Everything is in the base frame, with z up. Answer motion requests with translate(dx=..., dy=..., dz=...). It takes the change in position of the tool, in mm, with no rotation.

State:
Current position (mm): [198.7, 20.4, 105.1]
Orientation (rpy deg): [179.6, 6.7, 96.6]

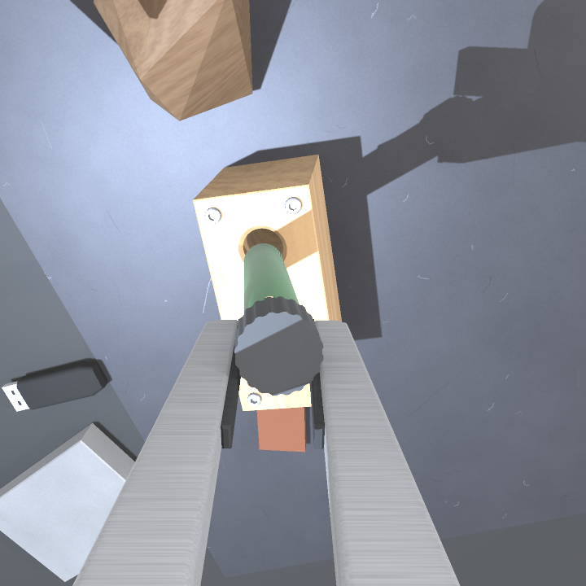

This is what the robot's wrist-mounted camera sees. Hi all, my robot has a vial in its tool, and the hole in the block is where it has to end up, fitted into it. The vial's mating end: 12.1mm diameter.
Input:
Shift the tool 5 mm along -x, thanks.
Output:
translate(dx=-5.0, dy=0.0, dz=0.0)
